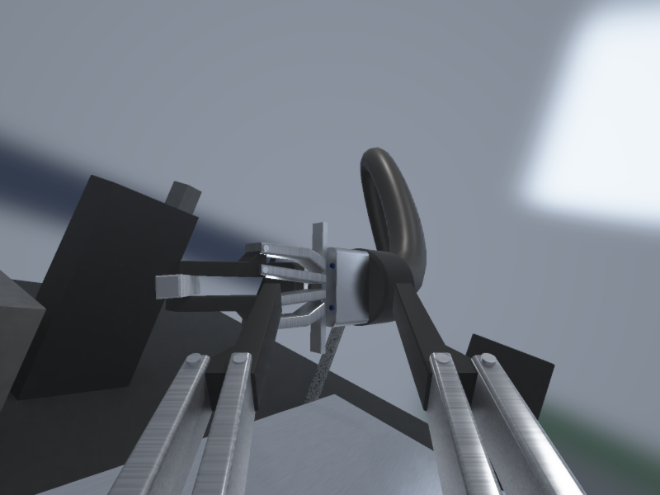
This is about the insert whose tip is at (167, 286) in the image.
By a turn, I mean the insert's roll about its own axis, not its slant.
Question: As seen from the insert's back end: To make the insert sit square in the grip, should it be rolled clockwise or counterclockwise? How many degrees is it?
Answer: counterclockwise, 5°
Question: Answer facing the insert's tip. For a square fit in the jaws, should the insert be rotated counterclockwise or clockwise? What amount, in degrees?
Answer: clockwise, 5°
